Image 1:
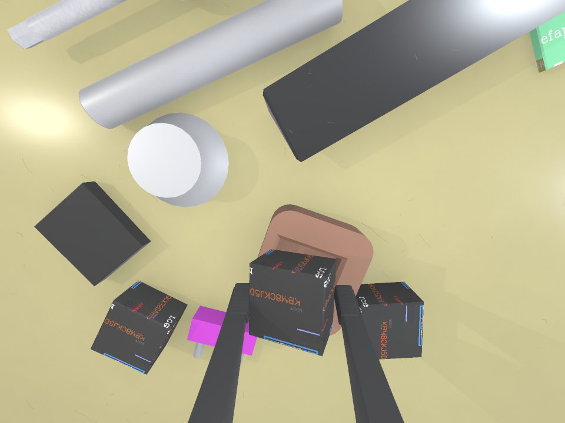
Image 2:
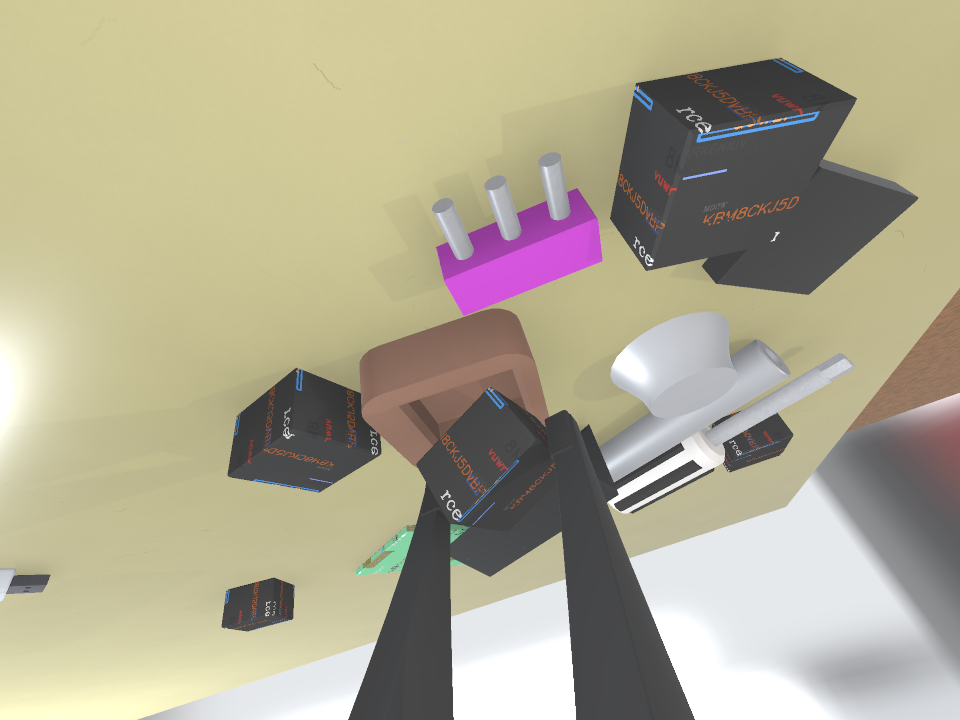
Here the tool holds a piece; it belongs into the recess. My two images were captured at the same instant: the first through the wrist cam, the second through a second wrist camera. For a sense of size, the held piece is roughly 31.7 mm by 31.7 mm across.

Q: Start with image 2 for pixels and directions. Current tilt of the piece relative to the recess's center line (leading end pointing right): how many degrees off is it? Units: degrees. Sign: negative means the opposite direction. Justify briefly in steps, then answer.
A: Leading end at (479, 437)
20 mm back along its center line: (515, 485)
If it were straight, that would be at (494, 498)
The difference has a component of 23.8 px right
At about 3.46 px/mm, that's 23.8 / 3.46 = 6.9 mm
Its rear end leans asin(6.9 / 20) = 20° that way, so its leading end points left
So: -20
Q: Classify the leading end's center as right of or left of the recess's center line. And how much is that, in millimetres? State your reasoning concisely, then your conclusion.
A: Leading end at (479, 437), recess at (474, 414)
Gap along the axis ≈ 8.0 mm
Pushed straight in, it lands at (474, 415)
Its miss has a component of 0.3 px right
Scale that way ≈ 3.05 px/mm
Offset = 0.3 / 3.05 = 0.1 mm
So: 0.1 mm right
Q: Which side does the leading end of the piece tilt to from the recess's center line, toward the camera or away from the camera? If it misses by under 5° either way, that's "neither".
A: Away
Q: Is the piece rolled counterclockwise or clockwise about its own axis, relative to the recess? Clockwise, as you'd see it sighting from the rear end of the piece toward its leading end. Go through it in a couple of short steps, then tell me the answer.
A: Across its leading end, its midline runs from (447, 471) to (512, 403)
Matched to the recess, that would run from (440, 466) to (517, 409)
So it's rolled about 19° counterclockwise
So: Counterclockwise
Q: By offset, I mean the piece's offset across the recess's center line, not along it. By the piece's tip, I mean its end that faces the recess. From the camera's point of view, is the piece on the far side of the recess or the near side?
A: The far side
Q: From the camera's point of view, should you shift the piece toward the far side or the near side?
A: The near side
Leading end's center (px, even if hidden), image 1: (301, 285)
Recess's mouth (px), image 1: (299, 279)
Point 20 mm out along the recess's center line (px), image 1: (302, 301)
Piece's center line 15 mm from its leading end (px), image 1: (290, 300)
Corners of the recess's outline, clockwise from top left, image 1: (279, 239), (342, 260), (318, 317), (258, 297)
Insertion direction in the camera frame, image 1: [0.00, -0.18, 0.98]
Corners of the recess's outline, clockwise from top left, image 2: (407, 407), (513, 372), (529, 420), (442, 448)
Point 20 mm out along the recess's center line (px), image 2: (487, 471)
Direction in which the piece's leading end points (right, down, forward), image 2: [-0.53, -0.56, 0.64]
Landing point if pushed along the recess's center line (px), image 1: (300, 277)
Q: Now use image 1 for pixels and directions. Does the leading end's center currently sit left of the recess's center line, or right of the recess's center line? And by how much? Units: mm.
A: 0.5 mm right
